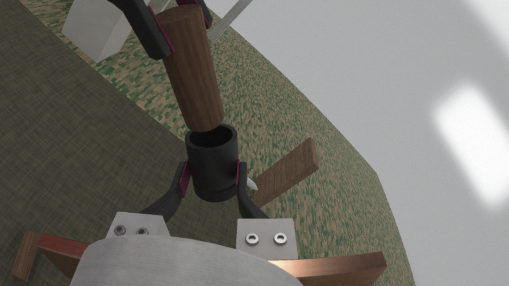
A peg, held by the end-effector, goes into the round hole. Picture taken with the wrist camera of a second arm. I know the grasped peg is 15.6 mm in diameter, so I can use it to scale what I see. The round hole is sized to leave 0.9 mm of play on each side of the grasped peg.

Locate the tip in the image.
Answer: (204, 117)
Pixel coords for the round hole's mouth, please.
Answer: (210, 135)
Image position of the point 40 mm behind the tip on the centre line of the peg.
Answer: (177, 20)
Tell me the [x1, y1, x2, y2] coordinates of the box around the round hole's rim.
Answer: [189, 124, 232, 147]
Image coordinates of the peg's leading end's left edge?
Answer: (185, 121)
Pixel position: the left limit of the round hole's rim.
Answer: (189, 137)
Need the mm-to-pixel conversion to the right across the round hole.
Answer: 2.5
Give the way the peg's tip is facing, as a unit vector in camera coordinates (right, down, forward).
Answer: [0.08, 0.65, 0.75]
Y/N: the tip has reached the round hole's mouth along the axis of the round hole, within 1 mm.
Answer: no
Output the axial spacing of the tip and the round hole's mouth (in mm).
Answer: 7.4 mm
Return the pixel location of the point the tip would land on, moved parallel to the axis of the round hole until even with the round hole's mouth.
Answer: (206, 133)
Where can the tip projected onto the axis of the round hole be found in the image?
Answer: (209, 118)
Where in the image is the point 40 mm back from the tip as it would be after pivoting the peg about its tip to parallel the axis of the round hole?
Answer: (196, 12)
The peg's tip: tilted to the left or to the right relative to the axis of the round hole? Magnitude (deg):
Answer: right, 8°
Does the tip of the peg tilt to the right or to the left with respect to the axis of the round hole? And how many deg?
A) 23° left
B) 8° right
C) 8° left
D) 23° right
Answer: B
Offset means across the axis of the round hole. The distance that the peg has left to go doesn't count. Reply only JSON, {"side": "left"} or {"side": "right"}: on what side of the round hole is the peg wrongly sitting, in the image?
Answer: {"side": "left"}
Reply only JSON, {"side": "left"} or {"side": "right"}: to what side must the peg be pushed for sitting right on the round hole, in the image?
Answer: {"side": "right"}
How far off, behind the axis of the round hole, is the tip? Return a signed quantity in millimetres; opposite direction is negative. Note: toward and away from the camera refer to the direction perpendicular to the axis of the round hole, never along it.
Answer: 1.6
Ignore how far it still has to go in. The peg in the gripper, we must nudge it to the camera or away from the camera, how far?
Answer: To the camera, 1.6 mm.
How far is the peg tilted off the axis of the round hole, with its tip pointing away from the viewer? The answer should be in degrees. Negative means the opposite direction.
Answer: 15
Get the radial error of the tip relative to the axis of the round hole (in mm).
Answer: 2.3 mm
